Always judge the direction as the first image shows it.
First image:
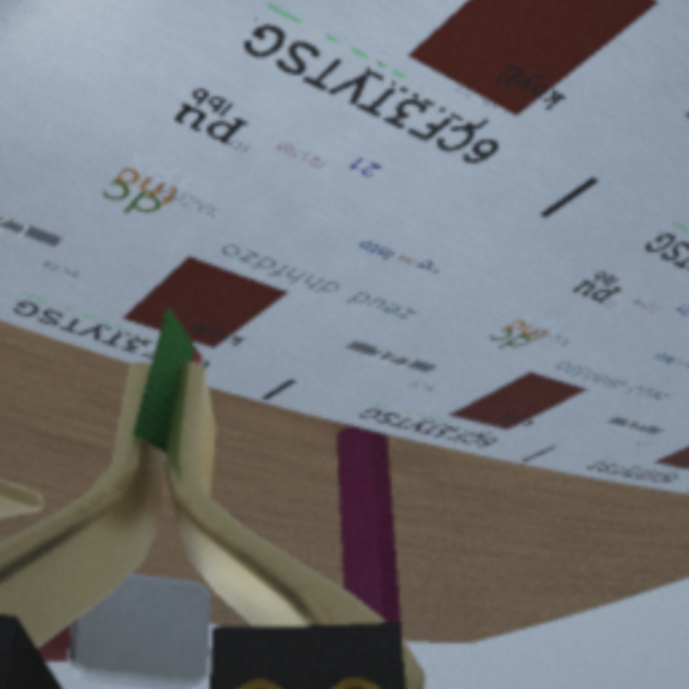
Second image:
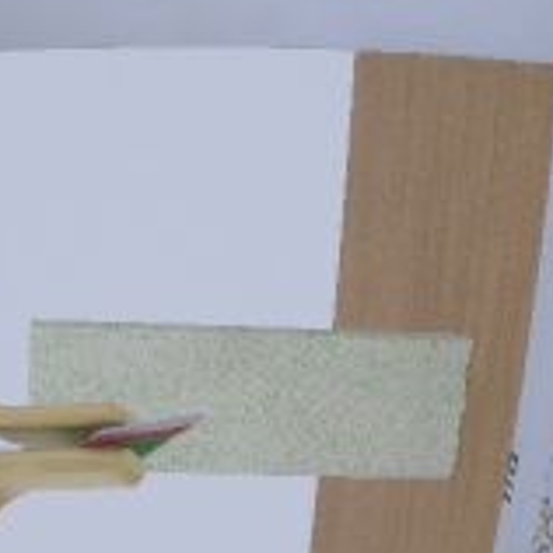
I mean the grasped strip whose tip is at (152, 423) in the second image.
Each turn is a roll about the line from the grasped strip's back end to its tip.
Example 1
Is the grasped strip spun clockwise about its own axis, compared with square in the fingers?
yes
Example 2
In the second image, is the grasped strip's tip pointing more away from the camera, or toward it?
toward
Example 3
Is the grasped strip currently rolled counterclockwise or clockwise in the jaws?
clockwise
